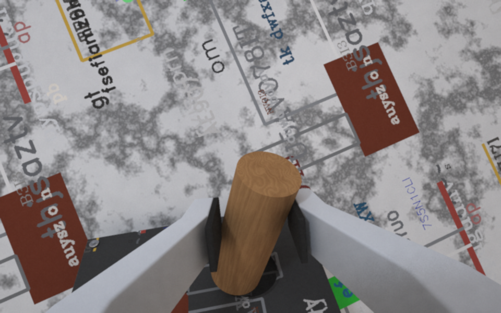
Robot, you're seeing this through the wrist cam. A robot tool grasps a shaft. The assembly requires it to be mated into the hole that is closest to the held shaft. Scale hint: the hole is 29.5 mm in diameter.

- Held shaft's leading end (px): [235, 271]
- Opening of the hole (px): [249, 269]
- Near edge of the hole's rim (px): [253, 295]
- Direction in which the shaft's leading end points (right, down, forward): [-0.21, 0.76, 0.61]
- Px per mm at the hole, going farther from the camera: 1.7
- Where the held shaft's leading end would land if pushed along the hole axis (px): [236, 275]

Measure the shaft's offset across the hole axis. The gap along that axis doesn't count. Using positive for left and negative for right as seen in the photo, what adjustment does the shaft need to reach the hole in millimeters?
-7.1 mm

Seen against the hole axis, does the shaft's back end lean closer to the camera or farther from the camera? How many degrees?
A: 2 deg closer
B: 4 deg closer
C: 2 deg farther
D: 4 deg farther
B

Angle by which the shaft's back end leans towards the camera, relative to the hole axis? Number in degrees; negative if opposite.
4

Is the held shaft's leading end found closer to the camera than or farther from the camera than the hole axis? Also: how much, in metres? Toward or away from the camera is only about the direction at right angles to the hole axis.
Closer, 0.0023 m

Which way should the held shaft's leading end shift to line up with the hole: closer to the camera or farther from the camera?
Farther

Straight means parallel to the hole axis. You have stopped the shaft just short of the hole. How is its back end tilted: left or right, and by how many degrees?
Right, 16°

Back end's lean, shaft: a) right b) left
a
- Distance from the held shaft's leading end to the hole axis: 0.0075 m
